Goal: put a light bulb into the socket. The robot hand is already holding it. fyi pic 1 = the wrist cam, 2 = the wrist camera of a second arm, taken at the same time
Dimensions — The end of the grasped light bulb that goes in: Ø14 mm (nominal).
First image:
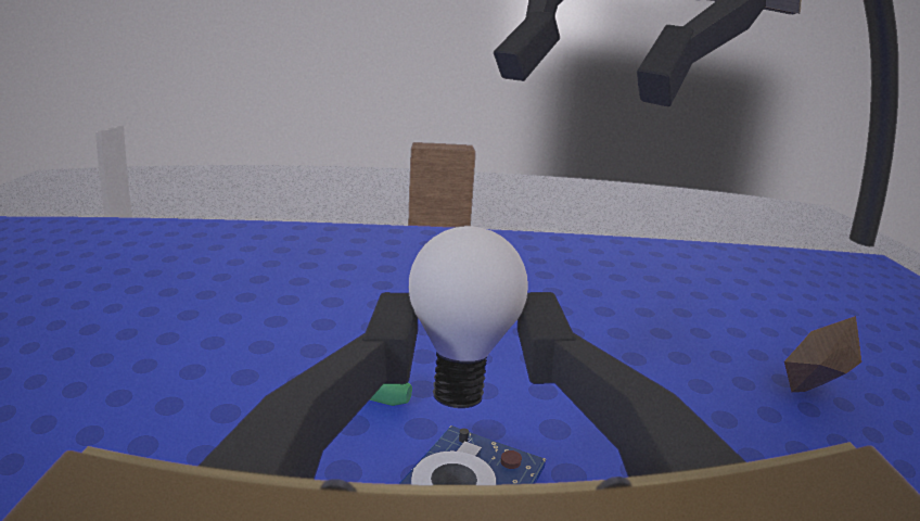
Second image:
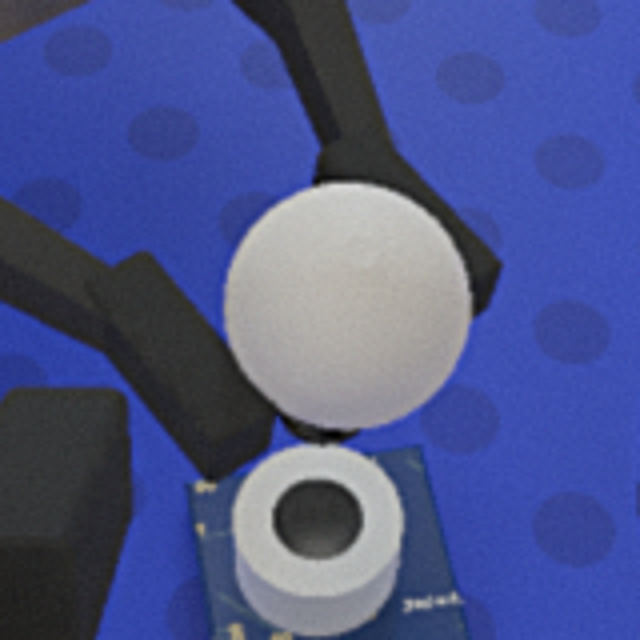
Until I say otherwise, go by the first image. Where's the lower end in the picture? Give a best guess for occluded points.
(457, 397)
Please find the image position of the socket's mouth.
(454, 478)
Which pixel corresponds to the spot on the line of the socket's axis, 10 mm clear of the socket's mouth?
(455, 456)
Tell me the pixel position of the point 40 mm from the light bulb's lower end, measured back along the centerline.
(471, 254)
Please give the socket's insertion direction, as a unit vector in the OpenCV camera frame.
[-0.06, 0.93, 0.36]
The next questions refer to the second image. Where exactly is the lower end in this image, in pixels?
(321, 402)
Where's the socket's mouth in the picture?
(317, 518)
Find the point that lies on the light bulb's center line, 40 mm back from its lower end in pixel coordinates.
(355, 277)
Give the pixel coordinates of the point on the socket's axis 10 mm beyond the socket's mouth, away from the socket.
(318, 488)
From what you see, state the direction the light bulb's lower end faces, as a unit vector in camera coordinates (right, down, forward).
[-0.12, 0.44, 0.89]
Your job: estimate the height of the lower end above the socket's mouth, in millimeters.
33.1 mm
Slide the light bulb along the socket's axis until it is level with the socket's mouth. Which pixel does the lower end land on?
(318, 511)
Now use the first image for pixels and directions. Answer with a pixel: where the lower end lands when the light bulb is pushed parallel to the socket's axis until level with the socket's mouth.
(451, 481)
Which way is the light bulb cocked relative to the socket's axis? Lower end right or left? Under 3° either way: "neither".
neither
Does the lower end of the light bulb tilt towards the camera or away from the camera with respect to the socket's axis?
Towards
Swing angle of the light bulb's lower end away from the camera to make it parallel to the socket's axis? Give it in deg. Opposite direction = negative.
9.6
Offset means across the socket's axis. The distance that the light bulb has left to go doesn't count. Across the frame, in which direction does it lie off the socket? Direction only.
left
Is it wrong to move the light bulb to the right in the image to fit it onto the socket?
No
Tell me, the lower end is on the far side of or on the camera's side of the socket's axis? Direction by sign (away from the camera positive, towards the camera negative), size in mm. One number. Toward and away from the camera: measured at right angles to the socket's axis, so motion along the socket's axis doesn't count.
-1.0
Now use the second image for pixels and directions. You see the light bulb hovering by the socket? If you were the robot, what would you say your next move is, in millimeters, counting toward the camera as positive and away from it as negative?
+1.3 mm
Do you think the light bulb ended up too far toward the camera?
No
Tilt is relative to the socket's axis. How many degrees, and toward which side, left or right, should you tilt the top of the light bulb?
5.0 degrees, left
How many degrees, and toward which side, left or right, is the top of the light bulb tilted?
5.0 degrees, right
